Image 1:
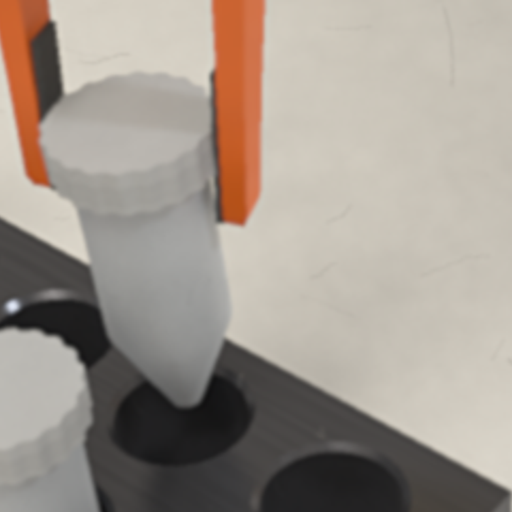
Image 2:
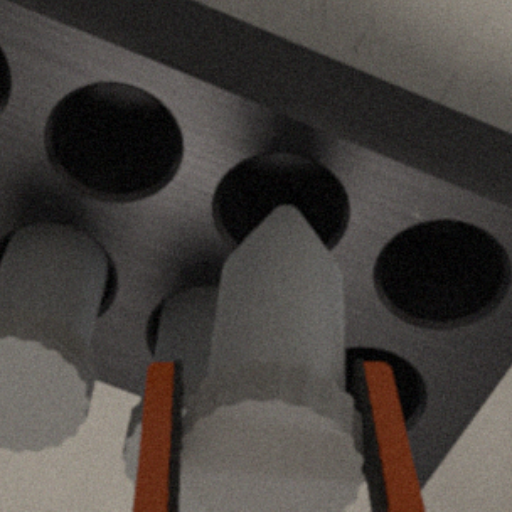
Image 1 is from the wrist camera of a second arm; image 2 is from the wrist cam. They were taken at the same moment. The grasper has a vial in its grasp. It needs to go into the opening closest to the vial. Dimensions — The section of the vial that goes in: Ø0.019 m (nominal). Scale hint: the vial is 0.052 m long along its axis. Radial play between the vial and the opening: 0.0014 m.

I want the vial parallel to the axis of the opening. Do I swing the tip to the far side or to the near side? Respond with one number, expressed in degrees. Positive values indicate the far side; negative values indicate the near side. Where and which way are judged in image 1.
-1
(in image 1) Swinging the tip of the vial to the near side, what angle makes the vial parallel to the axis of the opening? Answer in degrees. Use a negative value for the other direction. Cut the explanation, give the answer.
1
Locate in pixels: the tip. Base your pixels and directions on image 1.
(186, 395)
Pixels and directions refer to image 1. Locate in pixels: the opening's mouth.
(180, 411)
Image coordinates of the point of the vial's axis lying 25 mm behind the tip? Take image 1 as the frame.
(160, 275)
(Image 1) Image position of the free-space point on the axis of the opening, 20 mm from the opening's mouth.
(165, 316)
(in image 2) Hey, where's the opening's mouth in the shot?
(280, 211)
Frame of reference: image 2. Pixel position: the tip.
(286, 216)
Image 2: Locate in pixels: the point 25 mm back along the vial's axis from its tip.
(279, 319)
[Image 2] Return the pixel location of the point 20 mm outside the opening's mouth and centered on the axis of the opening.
(278, 286)
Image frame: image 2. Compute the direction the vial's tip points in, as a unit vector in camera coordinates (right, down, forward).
[0.10, -0.44, 0.89]
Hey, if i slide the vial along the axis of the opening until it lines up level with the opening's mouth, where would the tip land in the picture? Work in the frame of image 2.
(286, 206)
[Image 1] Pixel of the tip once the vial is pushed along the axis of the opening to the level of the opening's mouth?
(188, 409)
